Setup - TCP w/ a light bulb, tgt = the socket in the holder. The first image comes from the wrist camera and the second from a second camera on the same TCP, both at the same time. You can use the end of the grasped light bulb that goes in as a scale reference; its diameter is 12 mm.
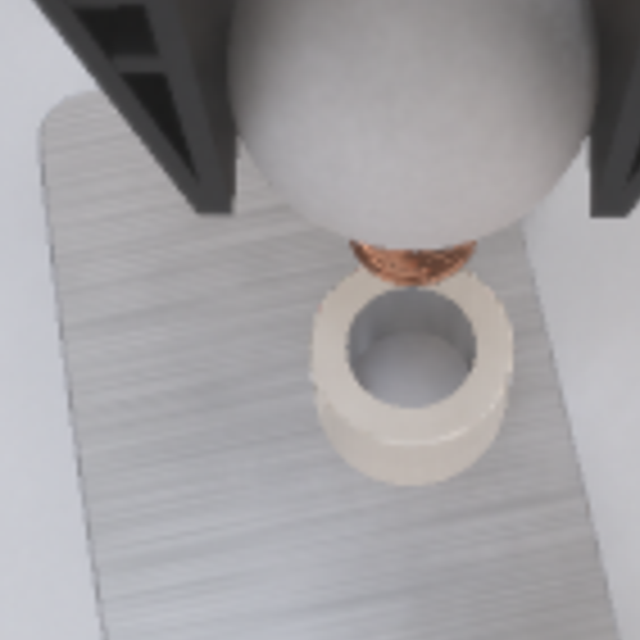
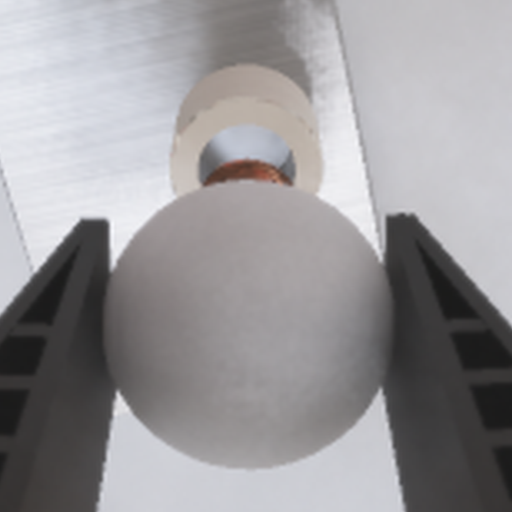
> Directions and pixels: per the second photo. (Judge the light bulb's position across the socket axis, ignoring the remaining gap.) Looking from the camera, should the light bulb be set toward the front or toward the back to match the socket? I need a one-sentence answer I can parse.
It should be set toward the back.
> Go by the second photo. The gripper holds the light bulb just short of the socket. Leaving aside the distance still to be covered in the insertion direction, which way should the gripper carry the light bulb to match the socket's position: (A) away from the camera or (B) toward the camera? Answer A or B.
A
